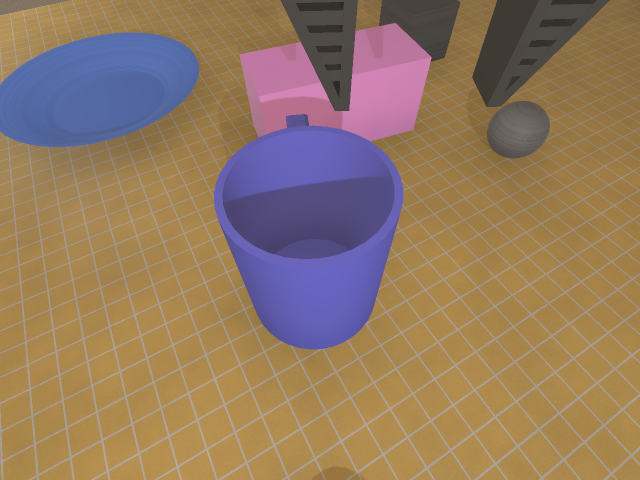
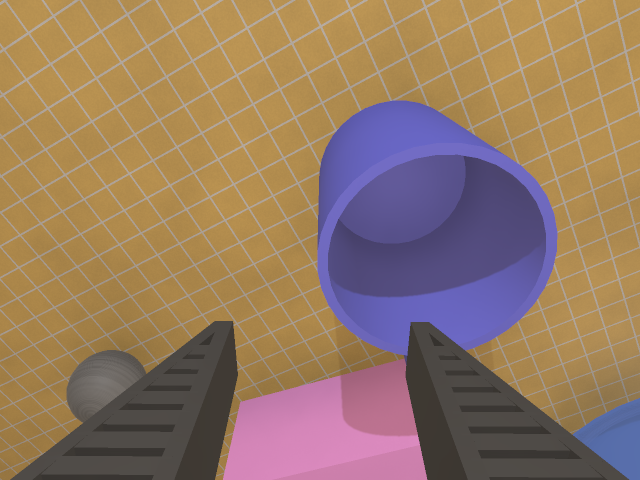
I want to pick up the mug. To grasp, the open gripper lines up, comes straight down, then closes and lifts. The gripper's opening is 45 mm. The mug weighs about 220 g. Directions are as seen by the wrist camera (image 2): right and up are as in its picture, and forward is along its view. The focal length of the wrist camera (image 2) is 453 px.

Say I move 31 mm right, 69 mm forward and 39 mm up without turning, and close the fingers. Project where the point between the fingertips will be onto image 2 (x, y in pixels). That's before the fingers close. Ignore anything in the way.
[397, 214]

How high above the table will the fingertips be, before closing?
51 mm

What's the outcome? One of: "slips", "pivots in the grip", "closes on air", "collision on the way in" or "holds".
collision on the way in
